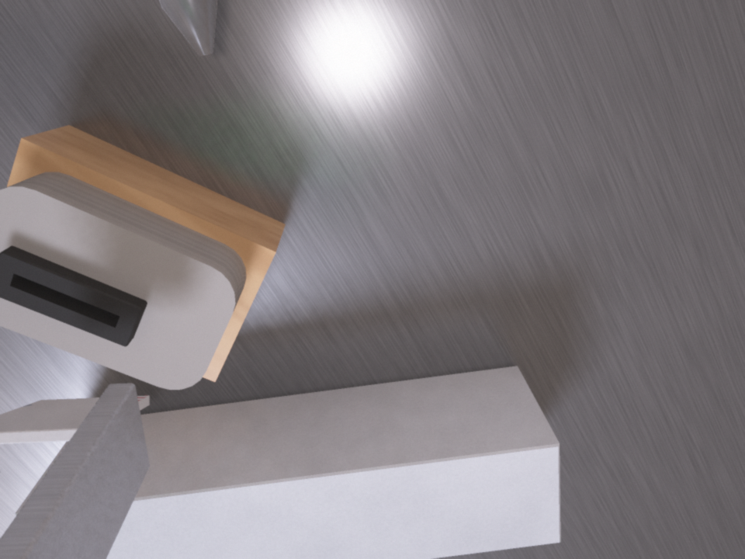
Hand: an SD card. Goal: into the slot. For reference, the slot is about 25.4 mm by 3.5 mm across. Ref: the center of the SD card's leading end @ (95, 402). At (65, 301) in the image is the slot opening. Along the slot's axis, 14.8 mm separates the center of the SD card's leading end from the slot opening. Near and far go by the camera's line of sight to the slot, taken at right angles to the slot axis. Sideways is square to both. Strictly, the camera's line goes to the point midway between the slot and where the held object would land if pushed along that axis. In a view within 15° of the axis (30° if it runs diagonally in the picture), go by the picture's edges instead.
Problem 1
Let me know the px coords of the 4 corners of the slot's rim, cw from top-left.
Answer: (13, 273), (119, 316), (115, 327), (9, 285)
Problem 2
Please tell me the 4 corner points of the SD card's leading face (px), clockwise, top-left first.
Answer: (41, 399), (149, 395), (149, 404), (41, 409)
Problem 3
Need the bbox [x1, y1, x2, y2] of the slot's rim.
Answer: [9, 273, 119, 327]
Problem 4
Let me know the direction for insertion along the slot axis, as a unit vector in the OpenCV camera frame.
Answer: [-0.04, -0.36, 0.93]
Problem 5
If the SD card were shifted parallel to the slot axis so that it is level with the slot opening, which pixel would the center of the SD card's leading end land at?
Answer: (119, 369)
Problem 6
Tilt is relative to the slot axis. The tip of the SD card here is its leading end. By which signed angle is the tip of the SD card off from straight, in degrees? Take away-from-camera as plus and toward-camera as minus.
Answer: +17°
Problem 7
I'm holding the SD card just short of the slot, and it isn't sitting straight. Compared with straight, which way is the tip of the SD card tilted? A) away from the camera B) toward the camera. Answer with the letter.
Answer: A
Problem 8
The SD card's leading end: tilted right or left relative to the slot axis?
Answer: Right
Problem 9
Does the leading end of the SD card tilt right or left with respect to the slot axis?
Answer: Right
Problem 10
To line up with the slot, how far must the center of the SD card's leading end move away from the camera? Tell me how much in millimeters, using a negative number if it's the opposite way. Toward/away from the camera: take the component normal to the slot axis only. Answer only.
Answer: -6.6
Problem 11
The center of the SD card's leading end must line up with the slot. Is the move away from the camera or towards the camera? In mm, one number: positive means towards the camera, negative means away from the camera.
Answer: 6.6
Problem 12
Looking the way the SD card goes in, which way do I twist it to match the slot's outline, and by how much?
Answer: Clockwise, 28°
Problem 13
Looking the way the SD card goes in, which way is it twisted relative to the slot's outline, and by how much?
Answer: Counterclockwise, 28°
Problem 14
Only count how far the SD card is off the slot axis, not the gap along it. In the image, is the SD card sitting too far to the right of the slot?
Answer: Yes
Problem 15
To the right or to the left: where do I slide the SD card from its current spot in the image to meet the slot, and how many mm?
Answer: To the left, 19.9 mm
